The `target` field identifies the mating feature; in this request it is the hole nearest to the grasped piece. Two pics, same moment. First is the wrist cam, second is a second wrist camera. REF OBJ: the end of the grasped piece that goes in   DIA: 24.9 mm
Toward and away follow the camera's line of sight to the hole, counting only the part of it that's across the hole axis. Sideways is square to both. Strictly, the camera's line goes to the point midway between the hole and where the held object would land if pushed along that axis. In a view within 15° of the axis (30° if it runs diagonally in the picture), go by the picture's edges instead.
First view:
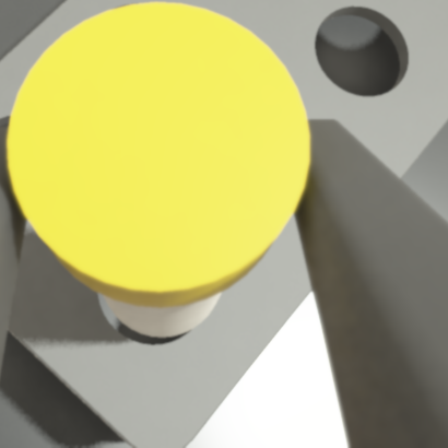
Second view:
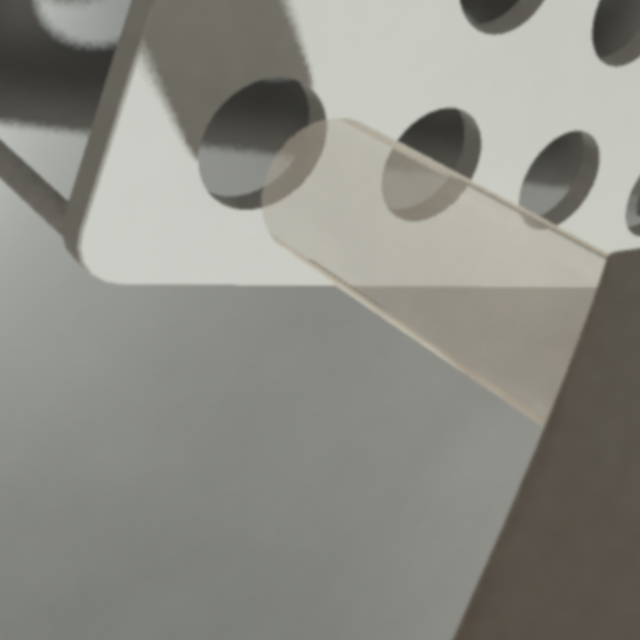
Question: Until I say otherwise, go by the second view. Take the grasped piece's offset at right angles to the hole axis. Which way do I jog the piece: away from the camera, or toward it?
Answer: away
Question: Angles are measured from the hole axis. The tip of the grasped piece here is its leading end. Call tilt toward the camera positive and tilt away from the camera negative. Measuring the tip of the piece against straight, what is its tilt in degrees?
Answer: -9°
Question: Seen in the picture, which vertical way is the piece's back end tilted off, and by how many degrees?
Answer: Up, 4°
